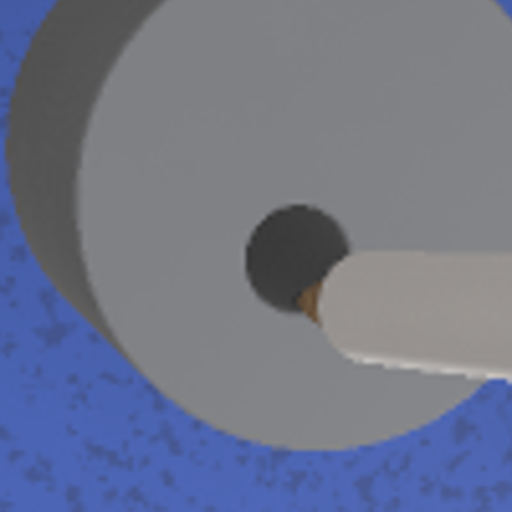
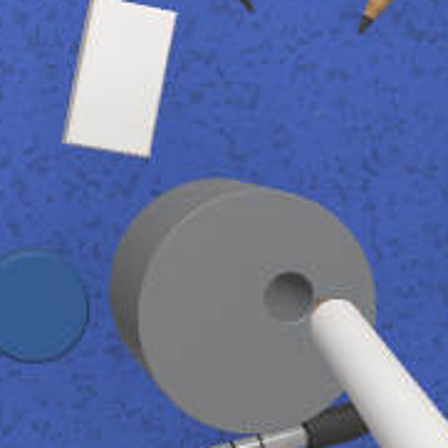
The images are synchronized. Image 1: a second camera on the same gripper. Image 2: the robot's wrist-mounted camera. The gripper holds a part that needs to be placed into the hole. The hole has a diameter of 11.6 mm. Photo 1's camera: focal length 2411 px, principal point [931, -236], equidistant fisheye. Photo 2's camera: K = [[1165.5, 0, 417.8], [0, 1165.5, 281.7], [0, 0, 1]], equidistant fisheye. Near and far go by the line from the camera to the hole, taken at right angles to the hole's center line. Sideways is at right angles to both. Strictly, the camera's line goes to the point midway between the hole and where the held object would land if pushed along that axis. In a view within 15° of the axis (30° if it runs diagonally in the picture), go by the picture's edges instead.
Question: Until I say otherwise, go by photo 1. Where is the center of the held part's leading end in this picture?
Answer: [297, 301]

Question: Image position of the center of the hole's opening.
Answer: [297, 258]

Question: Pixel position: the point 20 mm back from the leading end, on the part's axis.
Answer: [370, 306]

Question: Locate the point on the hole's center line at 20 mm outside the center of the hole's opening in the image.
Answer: [355, 293]

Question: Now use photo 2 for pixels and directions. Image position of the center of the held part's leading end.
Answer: [318, 299]

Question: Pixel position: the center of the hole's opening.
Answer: [290, 298]

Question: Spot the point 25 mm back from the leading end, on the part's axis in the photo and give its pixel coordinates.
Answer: [340, 331]

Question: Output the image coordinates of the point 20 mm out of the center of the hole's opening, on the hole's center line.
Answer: [318, 312]

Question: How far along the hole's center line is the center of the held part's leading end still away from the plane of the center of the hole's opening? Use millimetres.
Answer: 9.0 mm

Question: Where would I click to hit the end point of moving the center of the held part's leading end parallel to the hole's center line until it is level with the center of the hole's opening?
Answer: [305, 293]

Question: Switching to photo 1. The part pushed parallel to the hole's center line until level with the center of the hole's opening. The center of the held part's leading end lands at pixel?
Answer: [273, 285]

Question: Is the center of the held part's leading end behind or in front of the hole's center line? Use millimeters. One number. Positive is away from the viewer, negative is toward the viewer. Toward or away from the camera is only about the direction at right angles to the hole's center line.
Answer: -0.7

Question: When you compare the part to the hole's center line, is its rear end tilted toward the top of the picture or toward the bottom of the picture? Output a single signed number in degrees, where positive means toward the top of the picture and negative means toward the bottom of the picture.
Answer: +9.9

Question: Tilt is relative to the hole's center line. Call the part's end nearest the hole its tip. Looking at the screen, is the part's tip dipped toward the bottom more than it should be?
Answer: Yes

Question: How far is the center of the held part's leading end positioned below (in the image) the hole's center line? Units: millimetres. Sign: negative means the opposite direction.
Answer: +3.8

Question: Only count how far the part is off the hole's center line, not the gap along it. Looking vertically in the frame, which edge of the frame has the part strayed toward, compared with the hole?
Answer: The bottom edge

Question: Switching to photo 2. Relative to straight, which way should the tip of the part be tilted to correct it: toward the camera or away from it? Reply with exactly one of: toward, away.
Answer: toward

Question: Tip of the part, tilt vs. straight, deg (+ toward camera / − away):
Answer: -4.9°

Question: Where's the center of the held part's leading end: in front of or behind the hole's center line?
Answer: Behind

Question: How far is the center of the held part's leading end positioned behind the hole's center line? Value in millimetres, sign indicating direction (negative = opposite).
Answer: +3.0
